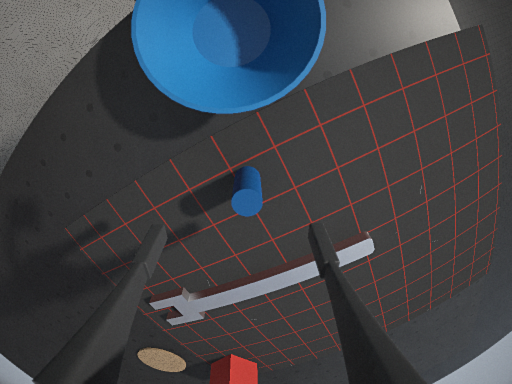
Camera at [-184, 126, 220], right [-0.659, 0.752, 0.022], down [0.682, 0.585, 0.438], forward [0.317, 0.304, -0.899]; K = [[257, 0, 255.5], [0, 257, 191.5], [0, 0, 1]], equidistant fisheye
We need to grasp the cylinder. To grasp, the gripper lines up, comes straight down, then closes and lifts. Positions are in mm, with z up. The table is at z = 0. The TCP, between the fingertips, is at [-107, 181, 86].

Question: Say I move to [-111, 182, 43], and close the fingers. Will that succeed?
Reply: Yes

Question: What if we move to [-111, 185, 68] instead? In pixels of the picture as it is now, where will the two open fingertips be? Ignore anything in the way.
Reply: [179, 218] and [311, 216]

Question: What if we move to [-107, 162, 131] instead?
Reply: [114, 261] and [299, 264]

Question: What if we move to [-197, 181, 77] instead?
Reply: [255, 122] and [401, 129]

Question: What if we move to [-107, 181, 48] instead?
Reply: [179, 204] and [298, 203]
